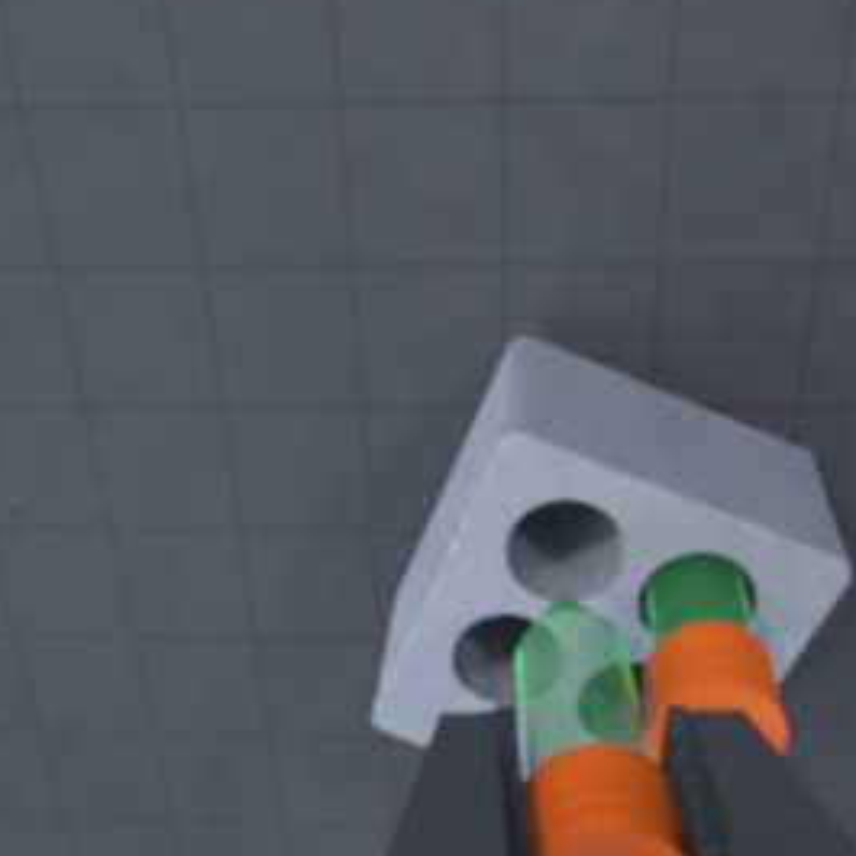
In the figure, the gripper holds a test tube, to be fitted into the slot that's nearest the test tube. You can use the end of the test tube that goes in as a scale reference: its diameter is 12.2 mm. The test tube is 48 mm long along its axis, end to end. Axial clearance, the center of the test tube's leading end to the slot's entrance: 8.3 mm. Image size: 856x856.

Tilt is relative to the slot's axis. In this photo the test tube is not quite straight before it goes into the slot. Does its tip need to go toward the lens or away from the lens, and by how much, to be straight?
Toward the lens, 2°
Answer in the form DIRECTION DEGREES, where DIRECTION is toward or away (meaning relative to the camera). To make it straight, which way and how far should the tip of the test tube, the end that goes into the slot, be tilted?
toward 2
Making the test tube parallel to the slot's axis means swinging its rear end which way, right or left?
left
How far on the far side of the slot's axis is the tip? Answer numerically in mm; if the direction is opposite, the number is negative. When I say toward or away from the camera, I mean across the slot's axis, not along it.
2.4
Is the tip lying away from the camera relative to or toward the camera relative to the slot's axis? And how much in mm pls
2.4 mm away
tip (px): (562, 606)
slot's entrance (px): (565, 552)
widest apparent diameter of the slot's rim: 120 px
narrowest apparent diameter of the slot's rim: 102 px
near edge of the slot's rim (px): (565, 499)
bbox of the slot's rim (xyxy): [505, 499, 625, 602]
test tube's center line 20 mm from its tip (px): (578, 706)
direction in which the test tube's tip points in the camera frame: [-0.01, -0.56, 0.83]
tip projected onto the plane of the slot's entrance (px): (563, 569)
